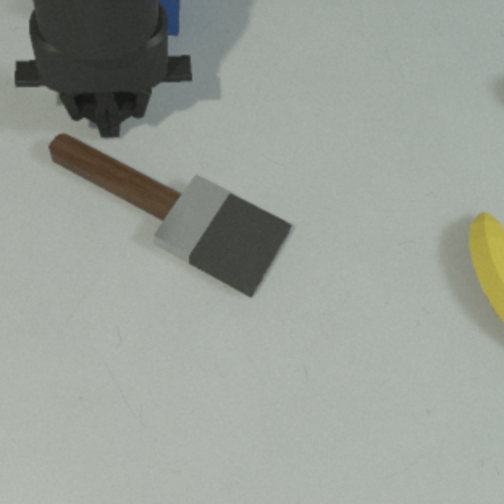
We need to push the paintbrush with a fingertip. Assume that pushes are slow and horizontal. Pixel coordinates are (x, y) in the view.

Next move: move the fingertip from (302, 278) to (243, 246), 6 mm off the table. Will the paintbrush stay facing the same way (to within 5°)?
Yes
